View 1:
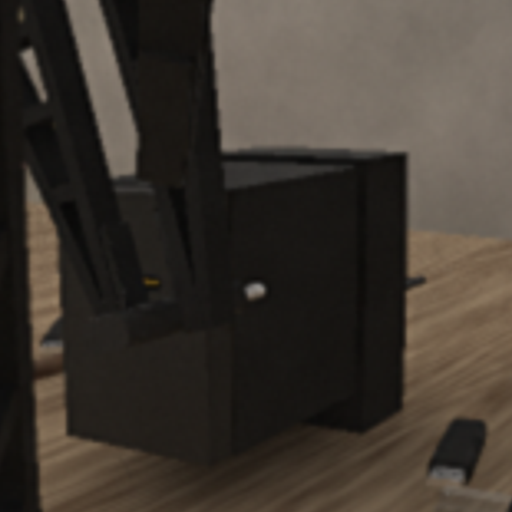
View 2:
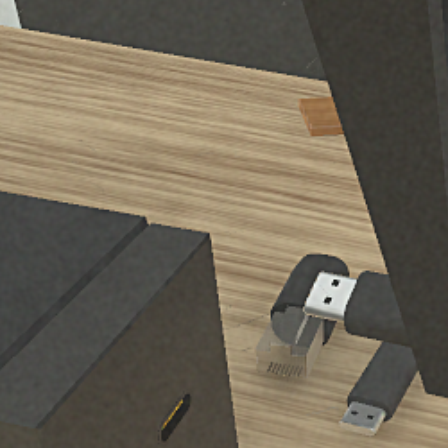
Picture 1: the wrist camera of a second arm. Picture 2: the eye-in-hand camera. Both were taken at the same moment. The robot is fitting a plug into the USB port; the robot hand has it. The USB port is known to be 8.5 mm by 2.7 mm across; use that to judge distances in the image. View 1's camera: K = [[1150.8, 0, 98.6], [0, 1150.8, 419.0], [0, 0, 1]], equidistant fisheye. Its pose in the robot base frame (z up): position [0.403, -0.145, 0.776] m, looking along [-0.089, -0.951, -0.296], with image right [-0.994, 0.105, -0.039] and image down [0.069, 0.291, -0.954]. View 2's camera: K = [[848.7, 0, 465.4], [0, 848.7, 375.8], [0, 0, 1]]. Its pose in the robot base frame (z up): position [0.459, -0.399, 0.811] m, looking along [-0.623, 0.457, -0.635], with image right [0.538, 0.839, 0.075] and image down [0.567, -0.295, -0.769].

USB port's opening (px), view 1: (143, 282)
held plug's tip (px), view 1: (247, 292)
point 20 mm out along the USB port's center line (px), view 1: (83, 298)
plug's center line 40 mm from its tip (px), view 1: (110, 333)
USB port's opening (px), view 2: (176, 417)
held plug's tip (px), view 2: (312, 292)
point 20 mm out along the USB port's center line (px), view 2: (319, 446)
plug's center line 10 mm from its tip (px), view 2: (373, 305)
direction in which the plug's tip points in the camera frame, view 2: [-0.97, -0.21, 0.14]
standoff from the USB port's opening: 8.4 mm
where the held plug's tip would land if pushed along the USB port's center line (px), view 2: (262, 283)
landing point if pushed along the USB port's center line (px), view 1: (269, 285)
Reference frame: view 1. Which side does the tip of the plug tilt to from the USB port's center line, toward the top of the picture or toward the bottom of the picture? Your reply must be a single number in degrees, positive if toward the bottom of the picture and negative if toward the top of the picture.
1
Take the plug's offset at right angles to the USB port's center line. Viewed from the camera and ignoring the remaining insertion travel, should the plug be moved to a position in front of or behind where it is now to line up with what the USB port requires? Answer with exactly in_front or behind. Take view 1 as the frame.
behind
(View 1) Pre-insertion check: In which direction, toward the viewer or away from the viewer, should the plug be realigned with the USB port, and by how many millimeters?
Away from the viewer, 29.5 mm
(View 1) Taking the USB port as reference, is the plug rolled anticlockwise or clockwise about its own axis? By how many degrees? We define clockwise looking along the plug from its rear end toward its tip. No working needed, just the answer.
anticlockwise, 17°
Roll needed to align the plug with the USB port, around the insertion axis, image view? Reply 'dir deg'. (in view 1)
cw 17
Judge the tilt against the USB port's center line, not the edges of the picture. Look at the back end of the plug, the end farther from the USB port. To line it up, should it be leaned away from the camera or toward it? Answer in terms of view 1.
Toward it
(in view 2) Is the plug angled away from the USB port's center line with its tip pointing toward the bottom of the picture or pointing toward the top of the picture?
up
